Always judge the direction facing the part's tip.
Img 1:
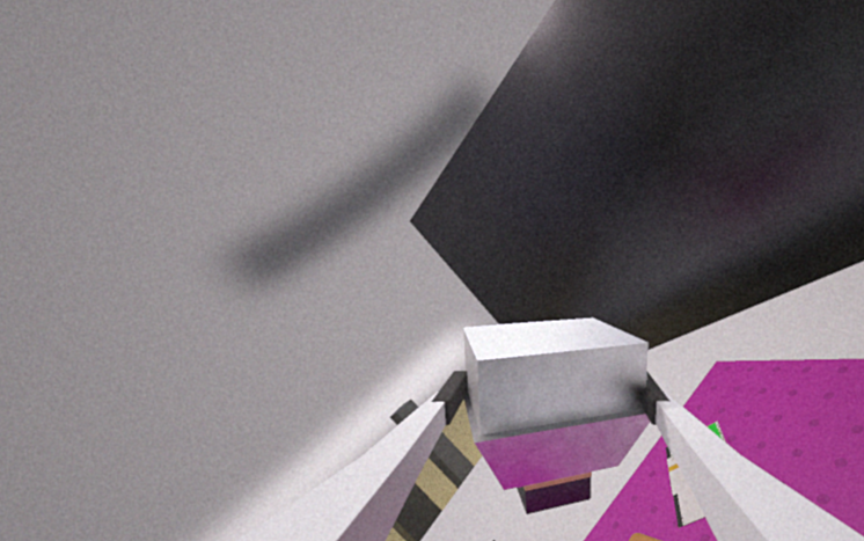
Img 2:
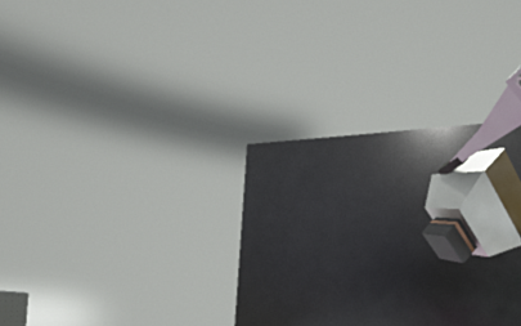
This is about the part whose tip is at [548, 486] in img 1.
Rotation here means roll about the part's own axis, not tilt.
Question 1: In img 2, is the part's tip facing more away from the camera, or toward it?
toward

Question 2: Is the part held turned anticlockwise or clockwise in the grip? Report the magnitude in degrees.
18.3 degrees clockwise
